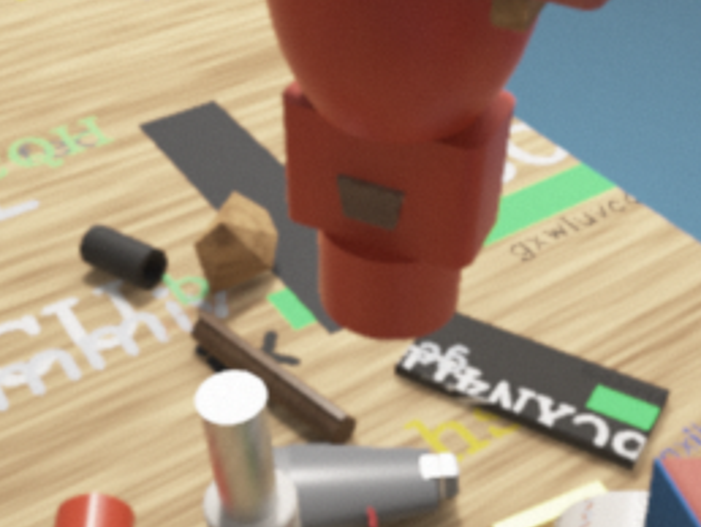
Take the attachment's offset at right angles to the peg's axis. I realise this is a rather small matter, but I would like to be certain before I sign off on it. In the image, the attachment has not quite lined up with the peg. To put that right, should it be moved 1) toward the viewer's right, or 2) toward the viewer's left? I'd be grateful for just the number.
2

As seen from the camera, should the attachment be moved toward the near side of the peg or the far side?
far

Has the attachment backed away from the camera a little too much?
No

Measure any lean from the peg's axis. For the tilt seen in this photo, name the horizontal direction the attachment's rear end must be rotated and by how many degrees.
Left, 2°
